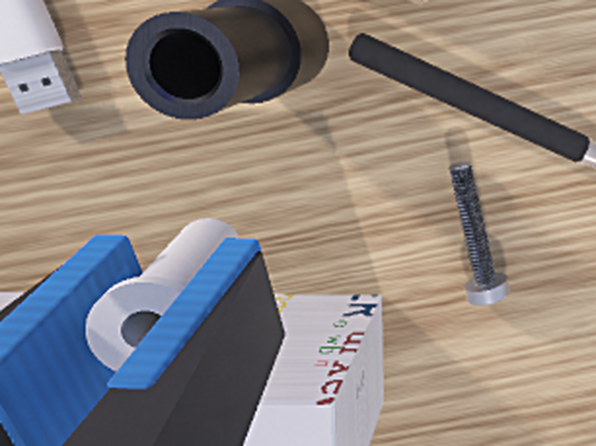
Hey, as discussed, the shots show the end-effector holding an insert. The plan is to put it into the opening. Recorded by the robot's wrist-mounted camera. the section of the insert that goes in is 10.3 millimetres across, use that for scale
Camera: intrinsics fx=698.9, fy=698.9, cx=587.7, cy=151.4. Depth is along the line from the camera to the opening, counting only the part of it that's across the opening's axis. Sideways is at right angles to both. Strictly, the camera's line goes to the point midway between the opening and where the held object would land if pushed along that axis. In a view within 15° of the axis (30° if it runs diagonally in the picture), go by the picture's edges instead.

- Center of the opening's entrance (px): (182, 66)
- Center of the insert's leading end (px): (209, 245)
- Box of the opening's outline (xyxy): [147, 32, 217, 100]
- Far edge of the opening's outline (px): (153, 82)
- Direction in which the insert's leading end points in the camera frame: [-0.24, -0.22, 0.94]
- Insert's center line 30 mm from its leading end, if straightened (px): (113, 326)
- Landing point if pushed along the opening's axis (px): (218, 238)
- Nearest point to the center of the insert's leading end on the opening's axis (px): (171, 69)
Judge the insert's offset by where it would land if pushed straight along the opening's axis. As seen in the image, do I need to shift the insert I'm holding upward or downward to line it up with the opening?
upward
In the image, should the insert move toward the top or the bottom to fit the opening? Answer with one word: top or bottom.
top
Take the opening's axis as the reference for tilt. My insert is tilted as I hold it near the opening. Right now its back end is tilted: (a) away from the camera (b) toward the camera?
b
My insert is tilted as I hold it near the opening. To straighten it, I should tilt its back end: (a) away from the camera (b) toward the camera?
a
